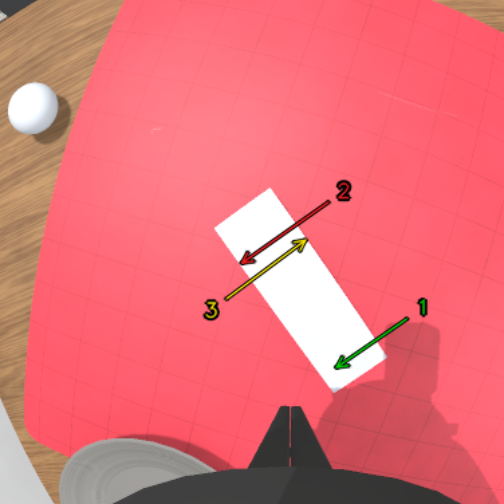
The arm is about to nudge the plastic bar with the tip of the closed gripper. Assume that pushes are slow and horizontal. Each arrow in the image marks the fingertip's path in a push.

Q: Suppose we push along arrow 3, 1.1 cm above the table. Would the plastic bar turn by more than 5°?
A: Yes.
